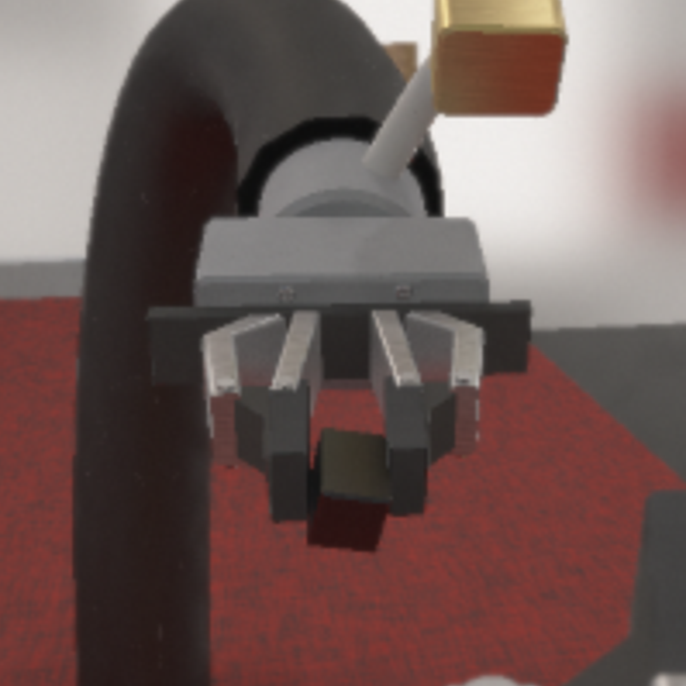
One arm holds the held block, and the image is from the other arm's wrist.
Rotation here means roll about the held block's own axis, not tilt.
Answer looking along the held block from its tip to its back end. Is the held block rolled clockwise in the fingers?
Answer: Yes

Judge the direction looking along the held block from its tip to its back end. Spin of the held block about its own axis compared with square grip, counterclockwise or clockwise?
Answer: Clockwise

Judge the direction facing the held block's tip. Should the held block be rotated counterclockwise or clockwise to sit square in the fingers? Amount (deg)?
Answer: Counterclockwise, 13°

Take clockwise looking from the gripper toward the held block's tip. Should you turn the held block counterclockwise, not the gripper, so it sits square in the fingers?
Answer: No
